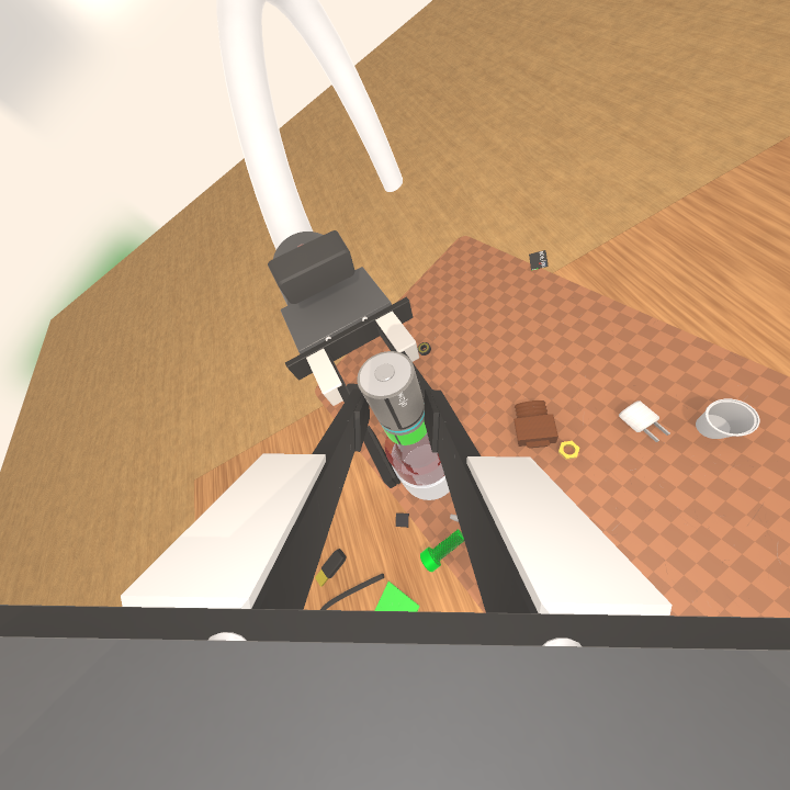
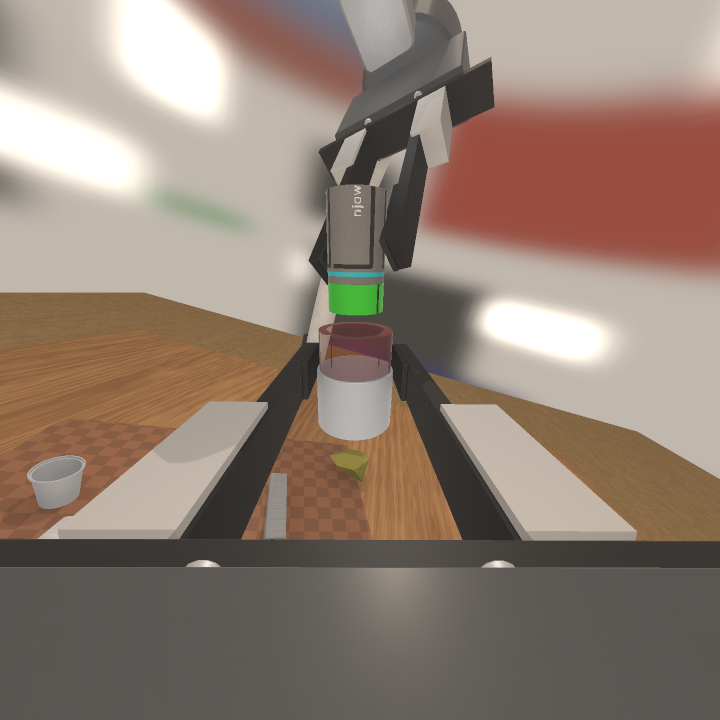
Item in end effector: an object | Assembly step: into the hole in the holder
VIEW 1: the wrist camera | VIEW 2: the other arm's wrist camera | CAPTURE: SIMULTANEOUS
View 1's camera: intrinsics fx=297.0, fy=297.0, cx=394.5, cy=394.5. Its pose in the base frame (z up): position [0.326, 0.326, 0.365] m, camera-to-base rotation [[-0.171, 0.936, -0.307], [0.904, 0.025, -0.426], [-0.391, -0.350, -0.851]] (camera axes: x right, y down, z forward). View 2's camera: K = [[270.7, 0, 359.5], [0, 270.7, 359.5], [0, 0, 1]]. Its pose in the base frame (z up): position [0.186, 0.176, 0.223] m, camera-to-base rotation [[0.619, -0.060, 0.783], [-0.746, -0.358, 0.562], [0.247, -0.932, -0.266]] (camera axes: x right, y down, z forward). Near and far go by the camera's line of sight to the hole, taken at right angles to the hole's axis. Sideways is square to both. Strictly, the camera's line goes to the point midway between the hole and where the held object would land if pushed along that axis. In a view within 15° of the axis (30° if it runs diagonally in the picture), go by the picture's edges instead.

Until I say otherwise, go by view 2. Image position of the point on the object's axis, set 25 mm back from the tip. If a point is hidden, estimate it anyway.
[356, 255]

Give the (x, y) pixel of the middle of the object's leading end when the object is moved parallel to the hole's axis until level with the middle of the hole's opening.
[355, 333]

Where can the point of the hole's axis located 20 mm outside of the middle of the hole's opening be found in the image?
[356, 290]

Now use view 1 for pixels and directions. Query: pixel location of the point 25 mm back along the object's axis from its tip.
[397, 402]

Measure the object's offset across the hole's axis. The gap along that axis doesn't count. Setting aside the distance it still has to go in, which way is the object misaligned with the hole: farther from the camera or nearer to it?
Farther

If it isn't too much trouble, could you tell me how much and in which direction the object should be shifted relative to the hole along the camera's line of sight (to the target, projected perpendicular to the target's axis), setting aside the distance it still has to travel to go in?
8 mm toward the camera

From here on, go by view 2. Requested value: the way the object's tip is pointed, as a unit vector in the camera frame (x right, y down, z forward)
[-0.01, 0.94, 0.35]

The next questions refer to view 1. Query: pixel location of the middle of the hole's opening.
[416, 442]

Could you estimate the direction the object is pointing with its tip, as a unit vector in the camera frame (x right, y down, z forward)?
[0.23, 0.53, 0.82]

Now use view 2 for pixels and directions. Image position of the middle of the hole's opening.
[355, 329]

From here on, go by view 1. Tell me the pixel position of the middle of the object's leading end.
[406, 424]

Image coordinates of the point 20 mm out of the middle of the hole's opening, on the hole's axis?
[410, 428]

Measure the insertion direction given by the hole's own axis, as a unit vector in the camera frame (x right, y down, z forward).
[0.23, 0.52, 0.82]

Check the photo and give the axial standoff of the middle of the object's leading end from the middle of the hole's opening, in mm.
11

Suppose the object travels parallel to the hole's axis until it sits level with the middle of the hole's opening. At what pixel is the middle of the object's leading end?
[410, 432]

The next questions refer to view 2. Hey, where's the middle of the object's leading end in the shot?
[355, 310]
